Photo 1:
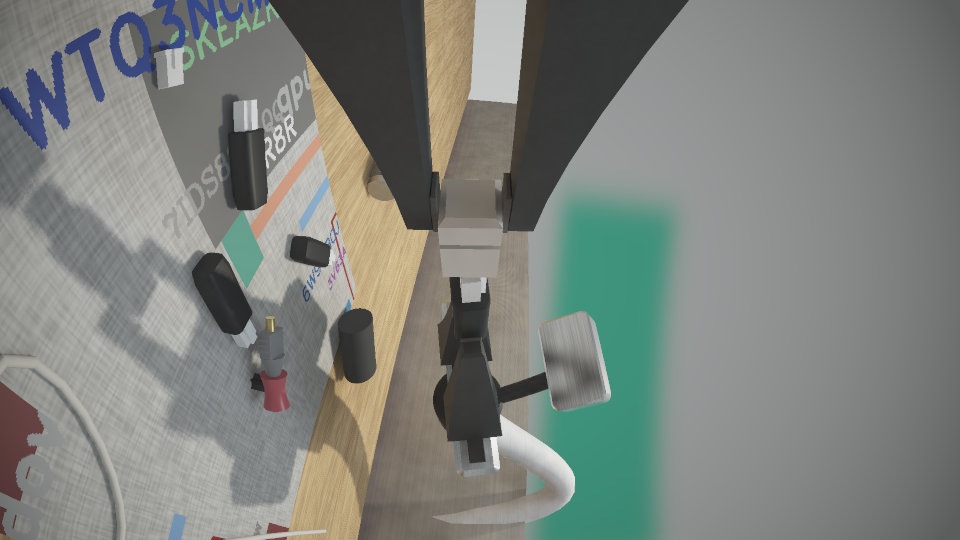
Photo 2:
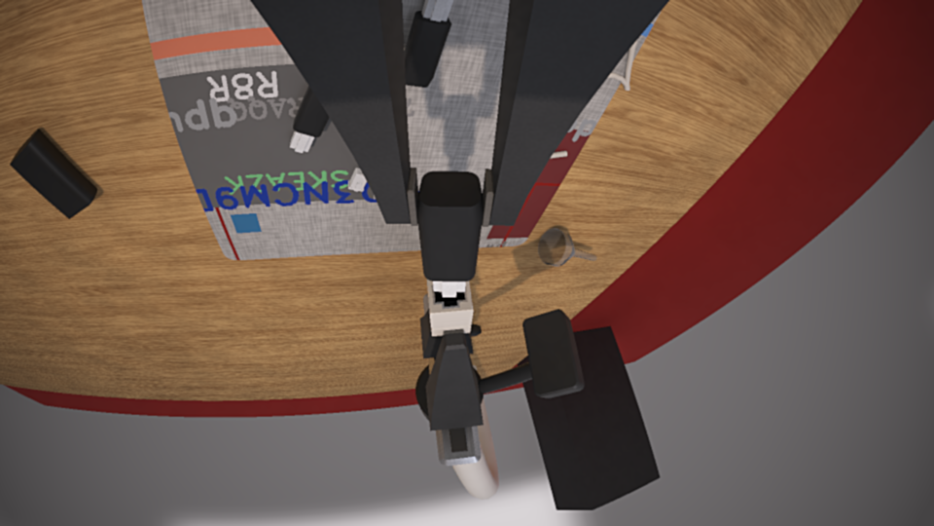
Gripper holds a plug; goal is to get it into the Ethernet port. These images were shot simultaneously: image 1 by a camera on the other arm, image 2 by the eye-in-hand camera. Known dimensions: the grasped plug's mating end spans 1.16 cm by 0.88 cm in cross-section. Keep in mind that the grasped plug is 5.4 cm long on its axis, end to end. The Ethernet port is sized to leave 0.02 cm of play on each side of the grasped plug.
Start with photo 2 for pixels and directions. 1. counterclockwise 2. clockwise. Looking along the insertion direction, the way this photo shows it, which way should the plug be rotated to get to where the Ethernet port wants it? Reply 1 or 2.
1
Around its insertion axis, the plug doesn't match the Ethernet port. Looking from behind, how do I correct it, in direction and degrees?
Counter-clockwise by 6°
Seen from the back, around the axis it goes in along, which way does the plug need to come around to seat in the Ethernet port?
Counterclockwise
